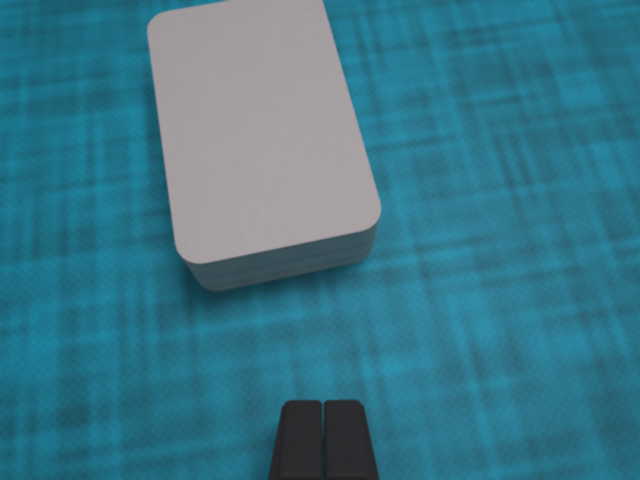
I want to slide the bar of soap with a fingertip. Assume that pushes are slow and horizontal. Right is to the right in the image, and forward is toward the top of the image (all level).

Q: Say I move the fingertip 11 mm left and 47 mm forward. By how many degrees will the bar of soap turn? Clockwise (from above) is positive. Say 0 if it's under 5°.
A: 0

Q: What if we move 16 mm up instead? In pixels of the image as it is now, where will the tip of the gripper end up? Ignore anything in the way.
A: (323, 421)

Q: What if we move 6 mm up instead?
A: (323, 425)

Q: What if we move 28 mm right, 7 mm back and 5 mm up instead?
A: (455, 459)
